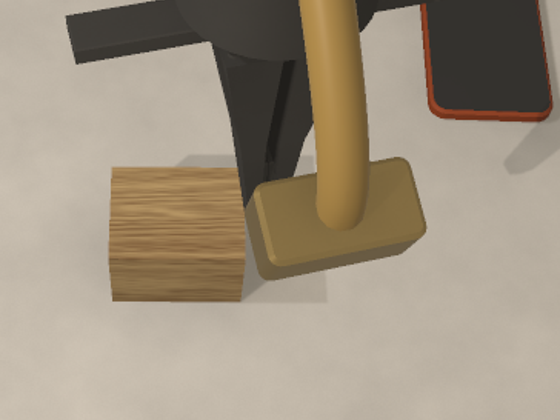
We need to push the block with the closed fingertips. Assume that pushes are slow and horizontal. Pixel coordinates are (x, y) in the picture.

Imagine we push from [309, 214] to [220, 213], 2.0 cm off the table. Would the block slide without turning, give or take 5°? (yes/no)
no

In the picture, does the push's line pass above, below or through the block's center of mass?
Above it

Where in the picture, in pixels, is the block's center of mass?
[177, 235]

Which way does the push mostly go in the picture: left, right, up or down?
left
